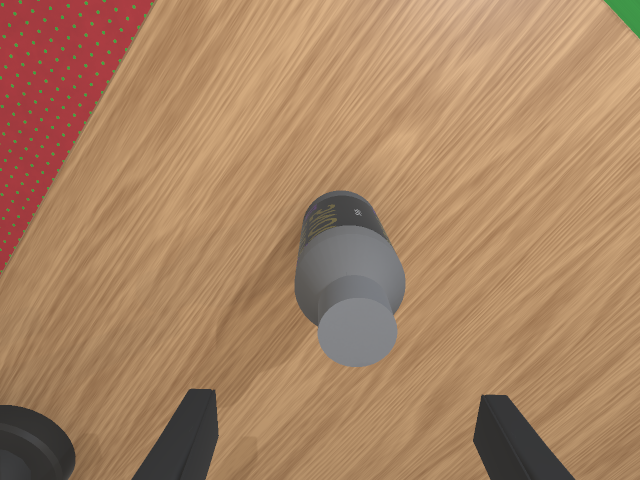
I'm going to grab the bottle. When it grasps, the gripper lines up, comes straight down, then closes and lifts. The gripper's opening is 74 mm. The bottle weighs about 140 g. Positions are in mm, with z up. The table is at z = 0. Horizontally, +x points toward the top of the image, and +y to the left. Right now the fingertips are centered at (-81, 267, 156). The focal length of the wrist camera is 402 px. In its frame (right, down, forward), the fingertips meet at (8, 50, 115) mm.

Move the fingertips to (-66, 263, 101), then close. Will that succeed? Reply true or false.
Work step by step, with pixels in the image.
Open fingertips: (257, 283) and (442, 287)
Their height above the table: 101 mm
Way in: clear.
The fingers overlap it by 24 mm from their tips.
Width at the pads: 31 mm
Once gripped, the pads press on it about 30° from head-on.
Weight: about 140 g
Center of mass: (345, 258), 7 mm horizontally from the middle of where it's gripped
The pads can hold that.
Answer: true
